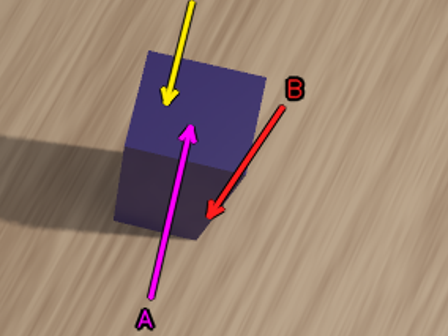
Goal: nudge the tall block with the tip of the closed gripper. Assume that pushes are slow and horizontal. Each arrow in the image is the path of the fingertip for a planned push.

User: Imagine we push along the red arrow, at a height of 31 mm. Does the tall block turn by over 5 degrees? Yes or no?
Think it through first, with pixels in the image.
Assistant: The push goes from (282, 107) to (209, 216).
In the image, it goes mostly down.
The center of mass is at (176, 161). Projected to the push's height, it's at (174, 166).
The push's line passes right of the center of mass.
Pushing down, right of the center of mass, turns it clockwise.
Answer: Yes
